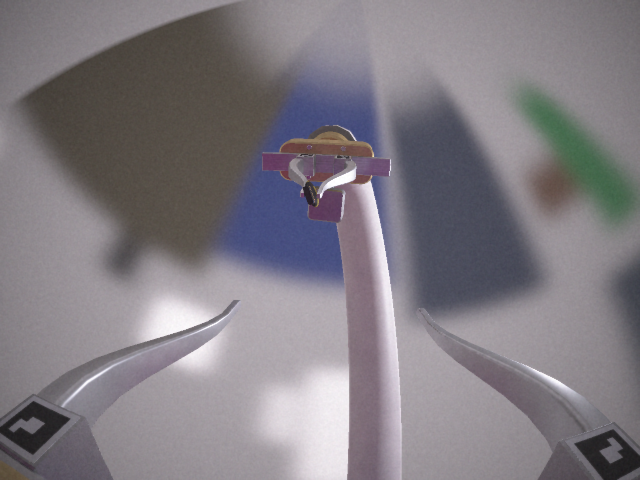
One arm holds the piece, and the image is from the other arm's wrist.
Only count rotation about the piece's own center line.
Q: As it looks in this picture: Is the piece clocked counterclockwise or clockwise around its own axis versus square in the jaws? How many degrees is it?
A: Counterclockwise, 22°
